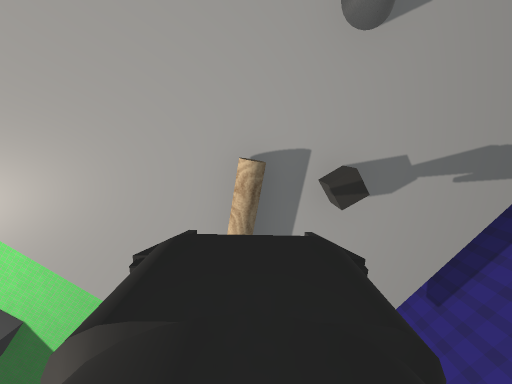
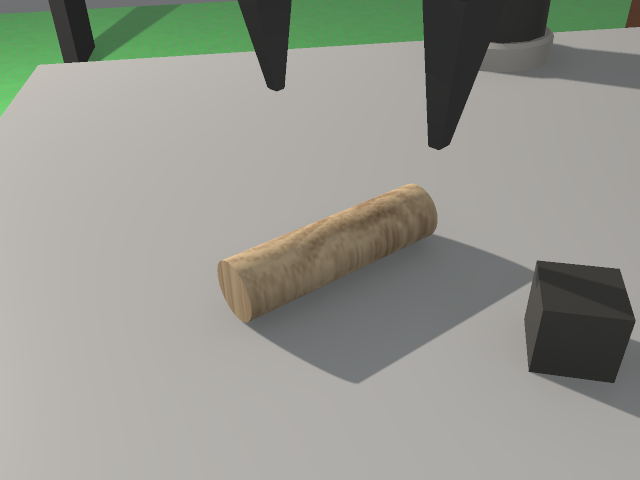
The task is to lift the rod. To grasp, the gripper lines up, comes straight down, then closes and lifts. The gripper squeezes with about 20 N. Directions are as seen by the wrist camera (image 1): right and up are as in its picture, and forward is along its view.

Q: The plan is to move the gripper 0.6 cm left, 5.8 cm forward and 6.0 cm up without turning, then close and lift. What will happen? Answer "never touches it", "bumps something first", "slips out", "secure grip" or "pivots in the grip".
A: secure grip
